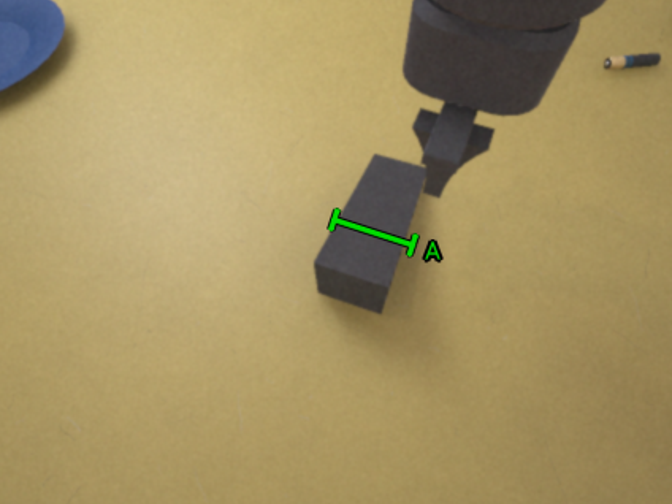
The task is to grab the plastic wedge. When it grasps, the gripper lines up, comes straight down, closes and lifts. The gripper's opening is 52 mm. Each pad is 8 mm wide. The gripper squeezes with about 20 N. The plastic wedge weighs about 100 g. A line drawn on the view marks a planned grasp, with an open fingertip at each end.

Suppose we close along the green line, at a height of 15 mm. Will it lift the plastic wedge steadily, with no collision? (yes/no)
yes
